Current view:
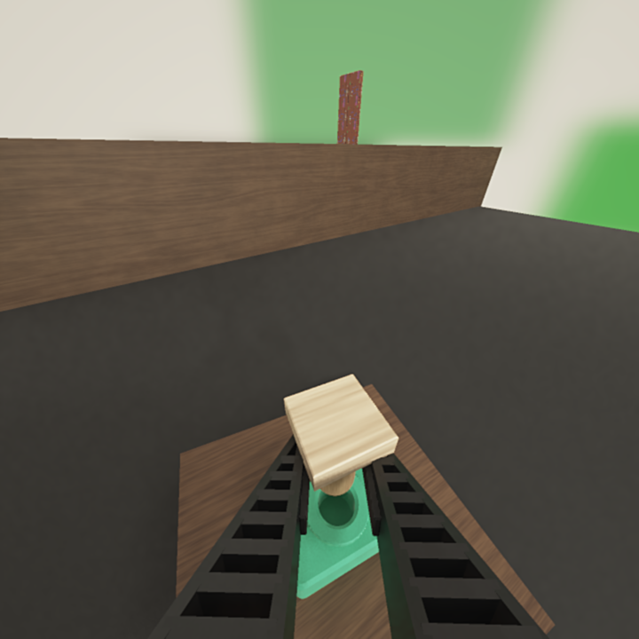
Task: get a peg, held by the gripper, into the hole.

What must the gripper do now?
Move the peg 3.0 mm to the right and 1.3 mm toward the viewer. Then guide it straight in.
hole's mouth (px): [336, 501]
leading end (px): [333, 471]
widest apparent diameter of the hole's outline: 44 px
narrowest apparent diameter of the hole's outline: 37 px
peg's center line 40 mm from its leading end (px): [336, 423]
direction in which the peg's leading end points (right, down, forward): [0.01, 0.82, 0.58]
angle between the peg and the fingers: 74°
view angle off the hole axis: 19°
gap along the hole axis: 31.6 mm
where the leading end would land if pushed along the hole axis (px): [331, 497]
